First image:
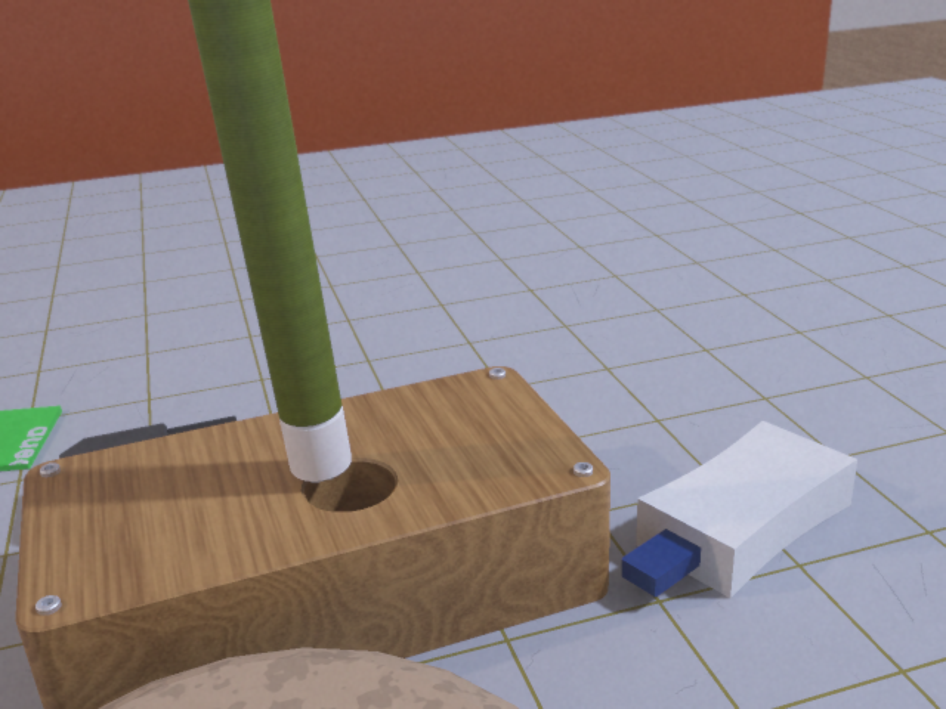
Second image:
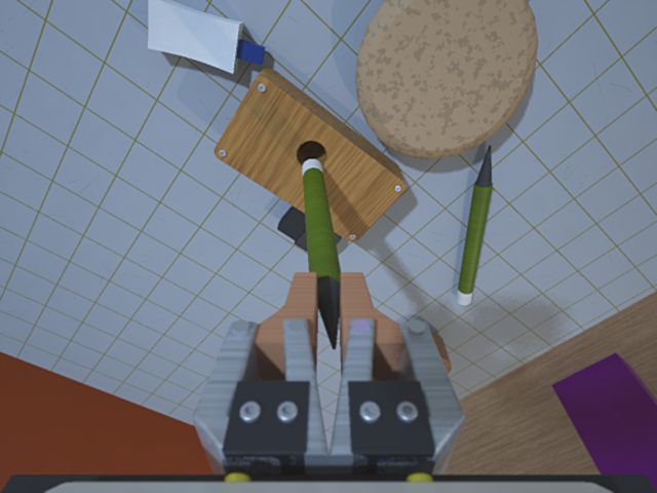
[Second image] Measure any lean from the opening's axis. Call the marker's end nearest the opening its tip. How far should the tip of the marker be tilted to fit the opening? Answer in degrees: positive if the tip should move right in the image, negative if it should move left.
+5°
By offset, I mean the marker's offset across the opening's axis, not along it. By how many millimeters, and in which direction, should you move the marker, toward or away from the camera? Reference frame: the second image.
6.9 mm toward the camera
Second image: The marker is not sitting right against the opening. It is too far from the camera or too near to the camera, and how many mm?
Too far from the camera, by 6.9 mm.
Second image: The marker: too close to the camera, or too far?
Too far
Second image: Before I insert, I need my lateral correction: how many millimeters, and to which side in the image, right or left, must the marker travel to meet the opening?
1.0 mm, left
